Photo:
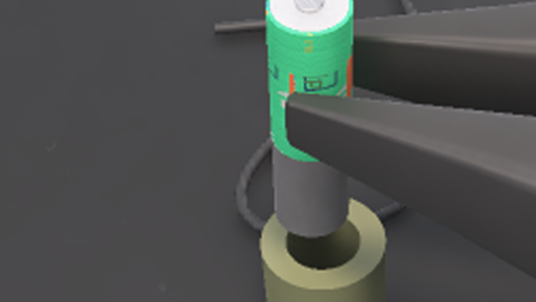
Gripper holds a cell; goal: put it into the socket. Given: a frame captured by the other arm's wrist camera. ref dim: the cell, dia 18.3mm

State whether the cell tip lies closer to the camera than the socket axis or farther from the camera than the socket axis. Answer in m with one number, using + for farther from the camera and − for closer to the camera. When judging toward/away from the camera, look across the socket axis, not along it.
0.0029

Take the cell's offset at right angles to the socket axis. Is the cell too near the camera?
No

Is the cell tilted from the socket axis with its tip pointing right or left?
left

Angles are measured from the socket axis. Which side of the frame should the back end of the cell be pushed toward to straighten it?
Left

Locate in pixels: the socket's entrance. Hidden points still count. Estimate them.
(323, 240)

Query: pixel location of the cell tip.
(312, 209)

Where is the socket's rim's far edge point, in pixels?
(321, 212)

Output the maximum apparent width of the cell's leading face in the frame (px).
74 px

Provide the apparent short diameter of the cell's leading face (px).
56 px

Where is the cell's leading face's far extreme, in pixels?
(310, 181)

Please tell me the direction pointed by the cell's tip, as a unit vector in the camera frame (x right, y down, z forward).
[-0.01, 0.60, 0.80]

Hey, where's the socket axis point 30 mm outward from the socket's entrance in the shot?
(318, 156)

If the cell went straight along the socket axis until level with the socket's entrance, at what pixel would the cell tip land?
(313, 232)

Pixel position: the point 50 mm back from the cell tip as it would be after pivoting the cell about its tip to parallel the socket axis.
(302, 55)
